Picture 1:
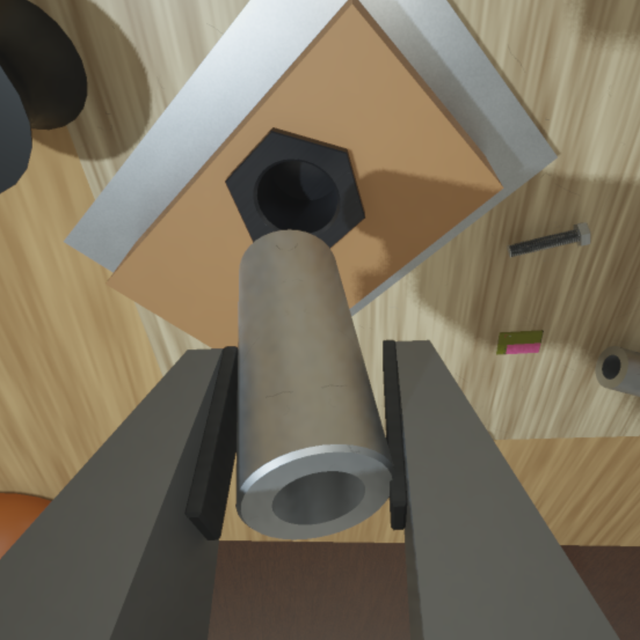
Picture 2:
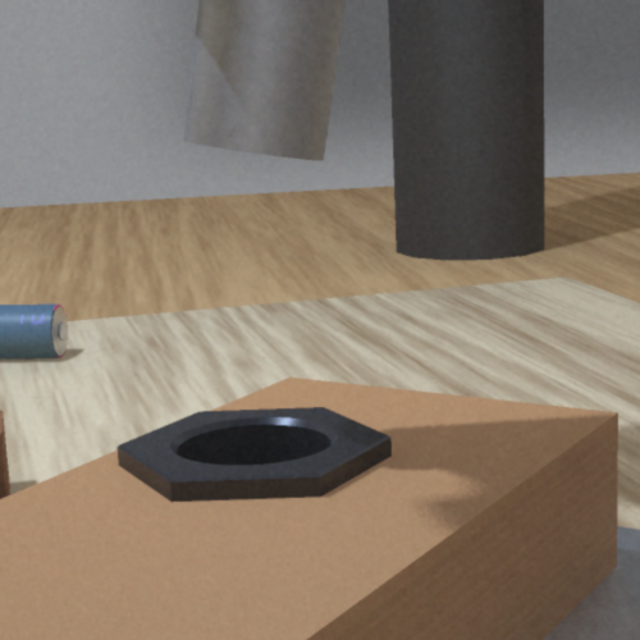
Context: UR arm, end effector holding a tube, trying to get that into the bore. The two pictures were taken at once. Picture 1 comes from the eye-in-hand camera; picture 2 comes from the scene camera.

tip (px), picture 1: (289, 272)
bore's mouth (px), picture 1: (297, 200)
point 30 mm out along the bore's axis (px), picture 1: (285, 250)
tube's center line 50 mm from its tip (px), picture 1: (312, 447)
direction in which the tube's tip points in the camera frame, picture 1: [-0.24, -0.60, 0.76]
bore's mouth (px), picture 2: (253, 439)
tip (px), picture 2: (253, 150)
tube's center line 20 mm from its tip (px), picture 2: (269, 22)
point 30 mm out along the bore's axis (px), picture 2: (243, 259)
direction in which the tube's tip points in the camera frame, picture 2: [-0.14, 0.97, 0.18]
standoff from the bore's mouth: 4.67 cm
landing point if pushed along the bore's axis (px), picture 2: (268, 431)
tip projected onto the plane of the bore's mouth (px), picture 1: (306, 189)
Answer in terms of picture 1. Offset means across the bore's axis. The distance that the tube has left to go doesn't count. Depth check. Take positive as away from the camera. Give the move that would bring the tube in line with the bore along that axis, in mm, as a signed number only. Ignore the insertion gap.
+4.7
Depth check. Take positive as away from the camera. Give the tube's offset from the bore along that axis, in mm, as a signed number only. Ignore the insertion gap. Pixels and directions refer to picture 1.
-4.7
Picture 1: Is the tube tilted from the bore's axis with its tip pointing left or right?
left
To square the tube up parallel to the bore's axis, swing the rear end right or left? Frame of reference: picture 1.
left
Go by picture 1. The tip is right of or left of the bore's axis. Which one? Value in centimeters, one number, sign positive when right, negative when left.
0.20
